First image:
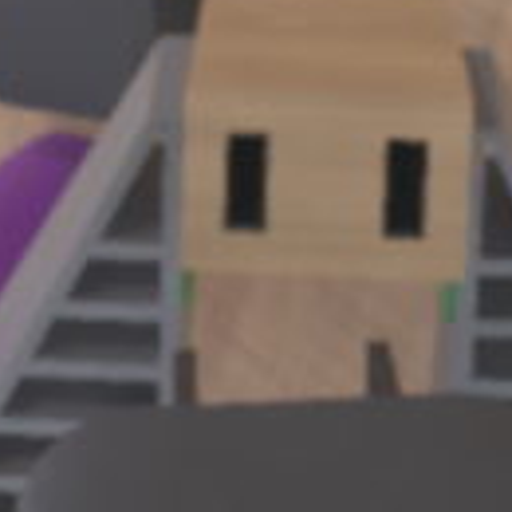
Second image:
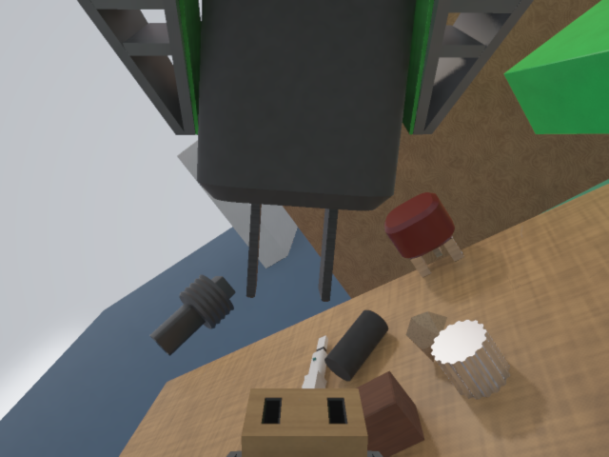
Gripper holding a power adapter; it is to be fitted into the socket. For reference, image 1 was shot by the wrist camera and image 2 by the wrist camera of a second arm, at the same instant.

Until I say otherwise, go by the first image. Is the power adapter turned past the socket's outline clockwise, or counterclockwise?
counterclockwise

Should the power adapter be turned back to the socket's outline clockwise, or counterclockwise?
clockwise

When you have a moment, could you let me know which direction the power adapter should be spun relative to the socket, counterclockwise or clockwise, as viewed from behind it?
Clockwise

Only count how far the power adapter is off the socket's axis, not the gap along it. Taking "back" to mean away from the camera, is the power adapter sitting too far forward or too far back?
too far back

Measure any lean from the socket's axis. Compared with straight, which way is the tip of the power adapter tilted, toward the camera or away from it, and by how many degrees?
Away from the camera, 2°

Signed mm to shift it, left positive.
-3 mm

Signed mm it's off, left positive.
3 mm

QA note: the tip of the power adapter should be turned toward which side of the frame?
Right

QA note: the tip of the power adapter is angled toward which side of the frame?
Left
